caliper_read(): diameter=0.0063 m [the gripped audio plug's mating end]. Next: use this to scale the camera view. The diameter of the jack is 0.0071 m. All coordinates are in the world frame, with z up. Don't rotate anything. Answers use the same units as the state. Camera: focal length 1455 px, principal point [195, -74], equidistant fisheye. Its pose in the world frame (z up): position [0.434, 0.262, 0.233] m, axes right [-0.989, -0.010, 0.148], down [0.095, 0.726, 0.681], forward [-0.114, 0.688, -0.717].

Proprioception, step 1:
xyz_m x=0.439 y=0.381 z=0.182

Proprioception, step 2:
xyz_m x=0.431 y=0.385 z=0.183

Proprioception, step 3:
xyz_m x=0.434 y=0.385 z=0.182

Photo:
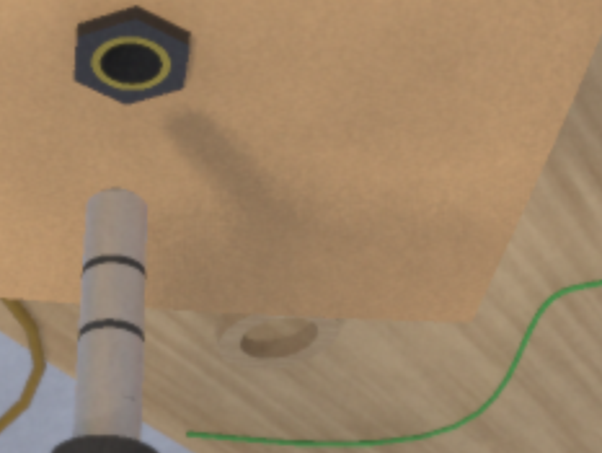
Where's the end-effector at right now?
x=0.434 y=0.385 z=0.182
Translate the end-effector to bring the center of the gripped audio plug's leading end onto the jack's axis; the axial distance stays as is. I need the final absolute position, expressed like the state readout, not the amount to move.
x=0.433 y=0.385 z=0.182
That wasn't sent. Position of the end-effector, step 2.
x=0.431 y=0.385 z=0.183
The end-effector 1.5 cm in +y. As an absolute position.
x=0.434 y=0.400 z=0.182
